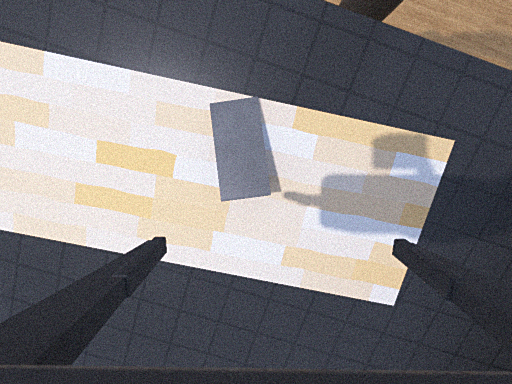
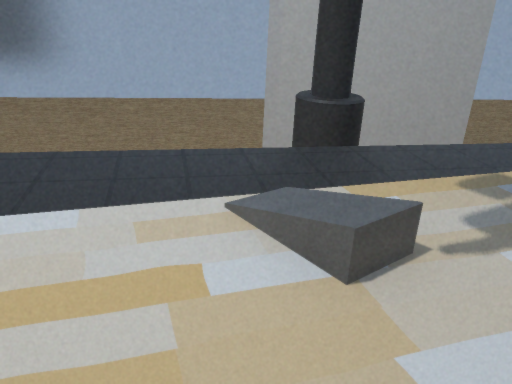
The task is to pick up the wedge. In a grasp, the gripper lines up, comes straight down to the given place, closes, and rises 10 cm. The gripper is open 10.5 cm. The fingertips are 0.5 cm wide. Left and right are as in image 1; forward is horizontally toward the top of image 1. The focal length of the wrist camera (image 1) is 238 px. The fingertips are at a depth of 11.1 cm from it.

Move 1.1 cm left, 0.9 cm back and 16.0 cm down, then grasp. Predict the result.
A finger catches its edge, and pushes it aside.

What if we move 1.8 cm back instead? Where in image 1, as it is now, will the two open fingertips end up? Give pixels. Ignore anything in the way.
(169, 279) and (387, 282)

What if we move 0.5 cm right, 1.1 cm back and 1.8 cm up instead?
(165, 289) and (427, 292)
